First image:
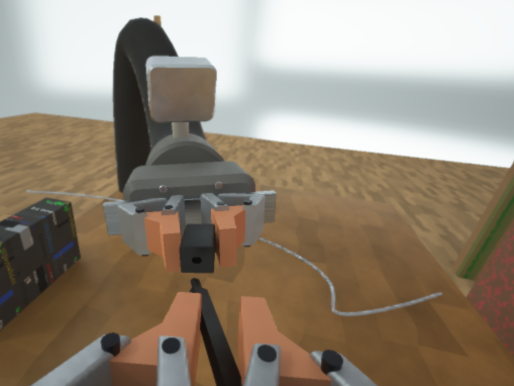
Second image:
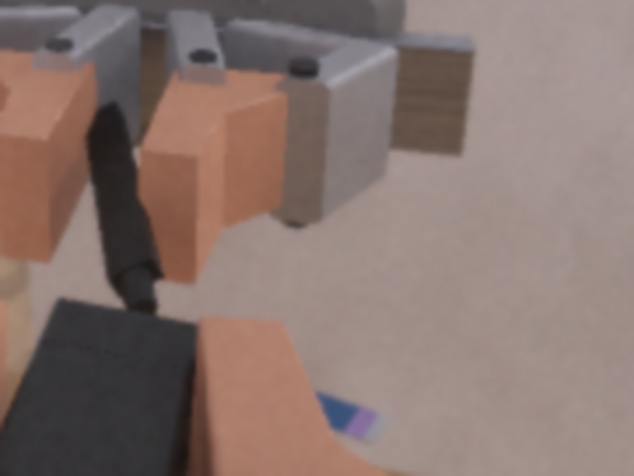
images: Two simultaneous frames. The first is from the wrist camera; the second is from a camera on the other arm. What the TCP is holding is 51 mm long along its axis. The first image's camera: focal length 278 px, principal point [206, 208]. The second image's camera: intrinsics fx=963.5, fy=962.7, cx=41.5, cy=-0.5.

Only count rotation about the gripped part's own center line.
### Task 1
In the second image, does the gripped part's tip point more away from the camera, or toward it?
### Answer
Toward

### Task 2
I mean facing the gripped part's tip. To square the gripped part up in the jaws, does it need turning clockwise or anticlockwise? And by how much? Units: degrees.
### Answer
Clockwise, 27 degrees

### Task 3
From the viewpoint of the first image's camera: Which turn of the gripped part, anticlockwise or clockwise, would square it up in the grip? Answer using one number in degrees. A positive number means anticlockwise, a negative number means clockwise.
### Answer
27

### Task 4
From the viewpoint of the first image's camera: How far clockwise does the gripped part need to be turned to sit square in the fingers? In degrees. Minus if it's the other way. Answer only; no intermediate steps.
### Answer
-27
